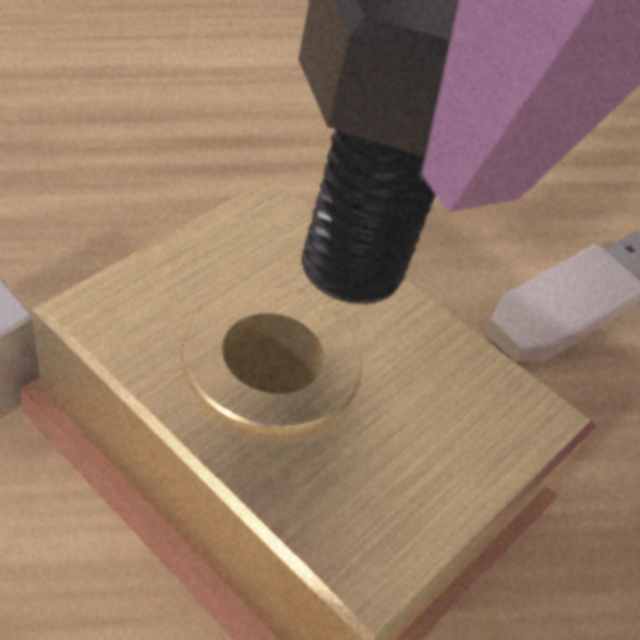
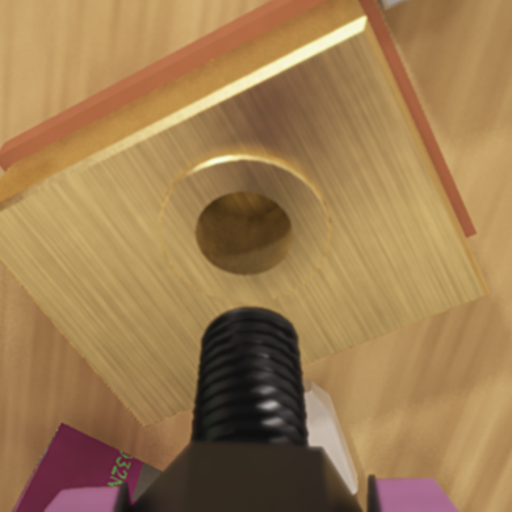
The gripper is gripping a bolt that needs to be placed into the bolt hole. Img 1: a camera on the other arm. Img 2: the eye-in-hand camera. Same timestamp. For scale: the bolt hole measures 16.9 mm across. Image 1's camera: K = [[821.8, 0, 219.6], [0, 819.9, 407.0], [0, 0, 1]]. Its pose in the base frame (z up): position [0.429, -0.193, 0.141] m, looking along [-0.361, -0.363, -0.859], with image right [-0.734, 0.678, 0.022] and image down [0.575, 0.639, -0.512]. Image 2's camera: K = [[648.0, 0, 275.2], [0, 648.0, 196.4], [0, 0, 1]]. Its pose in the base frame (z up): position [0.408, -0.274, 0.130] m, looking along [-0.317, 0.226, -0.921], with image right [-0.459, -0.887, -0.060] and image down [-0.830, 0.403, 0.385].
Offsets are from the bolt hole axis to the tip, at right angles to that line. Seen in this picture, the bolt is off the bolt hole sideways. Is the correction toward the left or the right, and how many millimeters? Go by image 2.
Toward the left, 2.4 mm

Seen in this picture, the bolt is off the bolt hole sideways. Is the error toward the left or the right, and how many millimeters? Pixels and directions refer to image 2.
Toward the right, 2.4 mm

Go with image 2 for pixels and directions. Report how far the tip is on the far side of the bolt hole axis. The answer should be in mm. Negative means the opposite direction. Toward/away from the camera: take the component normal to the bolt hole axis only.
10.3

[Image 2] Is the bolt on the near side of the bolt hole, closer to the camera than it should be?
No

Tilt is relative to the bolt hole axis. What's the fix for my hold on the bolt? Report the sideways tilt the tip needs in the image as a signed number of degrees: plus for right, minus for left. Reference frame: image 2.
2°

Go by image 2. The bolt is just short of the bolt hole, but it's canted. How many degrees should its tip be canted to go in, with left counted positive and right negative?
-2°
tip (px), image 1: (351, 270)
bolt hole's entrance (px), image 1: (273, 352)
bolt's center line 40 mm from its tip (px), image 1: (434, 10)
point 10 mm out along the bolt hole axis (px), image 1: (283, 311)
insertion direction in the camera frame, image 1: [-0.10, 0.57, 0.81]
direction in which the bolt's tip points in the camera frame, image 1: [-0.11, 0.60, 0.79]
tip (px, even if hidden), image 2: (250, 342)
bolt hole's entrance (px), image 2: (244, 235)
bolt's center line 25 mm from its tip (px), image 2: (249, 479)
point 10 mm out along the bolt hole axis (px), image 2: (240, 268)
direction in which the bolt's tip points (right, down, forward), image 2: [-0.03, -0.49, 0.87]
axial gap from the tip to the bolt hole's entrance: 15.5 mm
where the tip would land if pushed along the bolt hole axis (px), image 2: (254, 284)
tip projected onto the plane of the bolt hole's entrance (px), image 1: (329, 335)

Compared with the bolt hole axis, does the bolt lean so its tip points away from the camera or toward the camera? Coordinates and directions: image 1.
toward

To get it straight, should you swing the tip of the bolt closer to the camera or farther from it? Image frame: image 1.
farther
